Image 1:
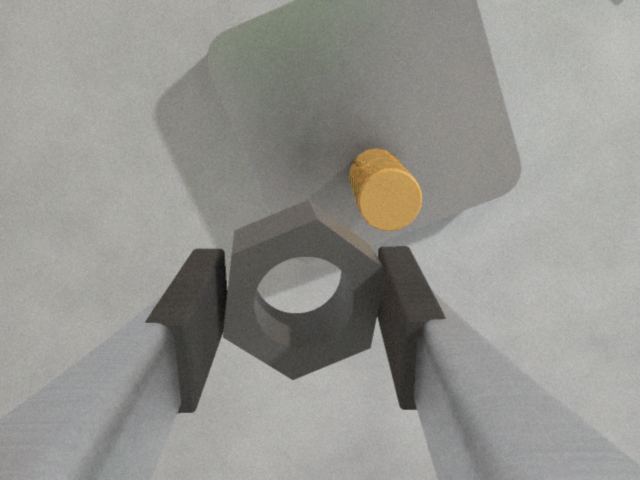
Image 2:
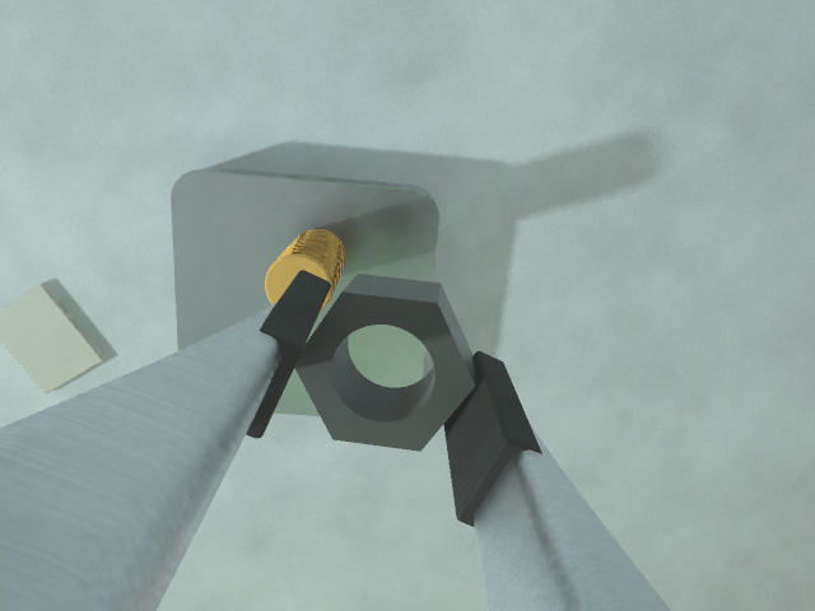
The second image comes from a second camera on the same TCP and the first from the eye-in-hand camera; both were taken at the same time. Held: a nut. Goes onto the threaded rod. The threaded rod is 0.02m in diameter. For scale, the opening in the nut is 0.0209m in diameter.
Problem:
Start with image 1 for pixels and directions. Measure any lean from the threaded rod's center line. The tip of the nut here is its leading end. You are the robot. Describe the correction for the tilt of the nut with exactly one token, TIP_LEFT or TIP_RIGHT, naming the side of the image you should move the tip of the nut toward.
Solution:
TIP_RIGHT

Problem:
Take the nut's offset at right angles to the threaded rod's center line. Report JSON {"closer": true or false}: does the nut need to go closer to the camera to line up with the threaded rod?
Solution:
{"closer": true}

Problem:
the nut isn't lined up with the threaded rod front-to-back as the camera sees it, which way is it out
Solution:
back, away from the camera

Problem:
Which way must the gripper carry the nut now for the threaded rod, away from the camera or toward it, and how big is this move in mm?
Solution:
Toward the camera, 3 mm.

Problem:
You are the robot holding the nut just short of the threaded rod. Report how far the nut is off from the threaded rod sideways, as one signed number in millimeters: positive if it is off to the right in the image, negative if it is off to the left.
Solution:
-28 mm

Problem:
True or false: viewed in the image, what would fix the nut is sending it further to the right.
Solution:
True
